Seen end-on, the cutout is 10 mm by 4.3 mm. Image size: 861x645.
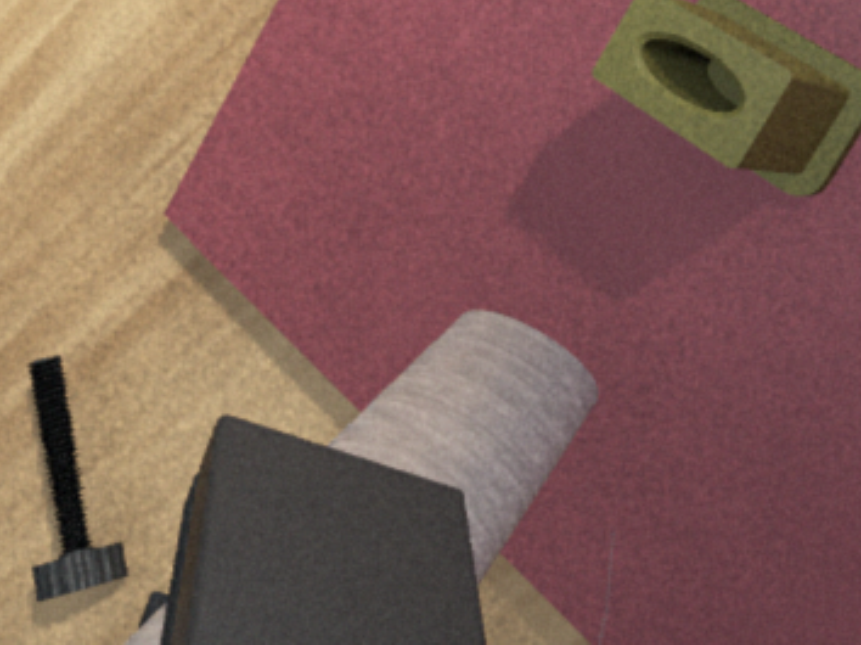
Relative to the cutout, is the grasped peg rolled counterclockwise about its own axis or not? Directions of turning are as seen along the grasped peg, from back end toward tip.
yes
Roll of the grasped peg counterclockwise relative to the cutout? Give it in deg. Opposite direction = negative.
5.1
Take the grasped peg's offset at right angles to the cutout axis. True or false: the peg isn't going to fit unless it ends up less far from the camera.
False
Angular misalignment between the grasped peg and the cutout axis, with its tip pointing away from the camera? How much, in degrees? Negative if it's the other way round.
8.9
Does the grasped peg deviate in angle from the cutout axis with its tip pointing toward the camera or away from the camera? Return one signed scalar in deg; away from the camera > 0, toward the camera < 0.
8.9
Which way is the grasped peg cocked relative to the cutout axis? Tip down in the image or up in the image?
up
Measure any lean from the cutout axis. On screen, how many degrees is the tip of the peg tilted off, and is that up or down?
15.0°, up
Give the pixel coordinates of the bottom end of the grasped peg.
(528, 356)
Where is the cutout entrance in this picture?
(687, 74)
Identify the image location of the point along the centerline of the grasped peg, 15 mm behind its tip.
(442, 460)
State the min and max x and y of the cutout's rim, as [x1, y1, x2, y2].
[638, 37, 738, 112]
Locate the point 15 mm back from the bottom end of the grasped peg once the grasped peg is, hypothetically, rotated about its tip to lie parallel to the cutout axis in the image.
(401, 379)
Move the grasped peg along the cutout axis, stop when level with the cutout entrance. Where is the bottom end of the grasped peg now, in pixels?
(704, 324)
